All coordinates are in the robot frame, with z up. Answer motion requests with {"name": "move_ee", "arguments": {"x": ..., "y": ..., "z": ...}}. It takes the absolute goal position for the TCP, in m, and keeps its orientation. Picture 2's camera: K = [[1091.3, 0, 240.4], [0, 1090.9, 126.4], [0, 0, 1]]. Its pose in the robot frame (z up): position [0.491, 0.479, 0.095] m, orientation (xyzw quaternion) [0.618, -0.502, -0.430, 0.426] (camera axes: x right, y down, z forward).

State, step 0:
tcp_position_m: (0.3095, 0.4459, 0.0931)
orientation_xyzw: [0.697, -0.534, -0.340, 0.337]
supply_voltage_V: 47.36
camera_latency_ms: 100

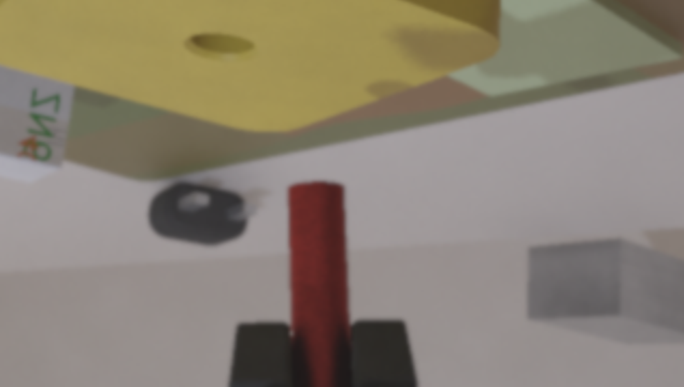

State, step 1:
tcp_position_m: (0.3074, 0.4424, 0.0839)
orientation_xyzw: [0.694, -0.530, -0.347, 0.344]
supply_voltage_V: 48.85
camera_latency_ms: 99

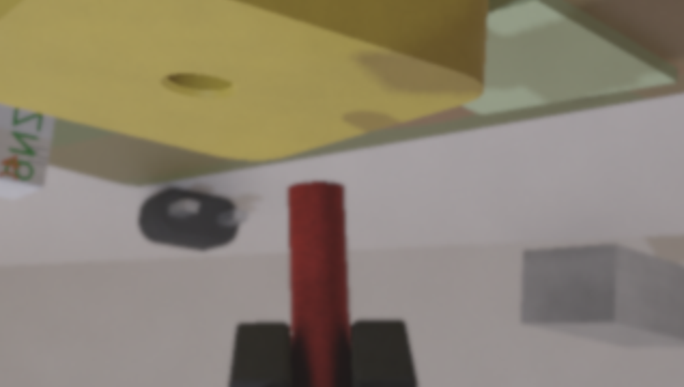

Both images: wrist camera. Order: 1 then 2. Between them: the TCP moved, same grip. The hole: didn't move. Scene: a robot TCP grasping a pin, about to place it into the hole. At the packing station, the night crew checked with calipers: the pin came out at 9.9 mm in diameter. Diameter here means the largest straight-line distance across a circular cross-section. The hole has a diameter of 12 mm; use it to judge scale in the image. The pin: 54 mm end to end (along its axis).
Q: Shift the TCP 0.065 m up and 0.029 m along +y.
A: {"name": "move_ee", "arguments": {"x": 0.3074, "y": 0.4714, "z": 0.1489}}
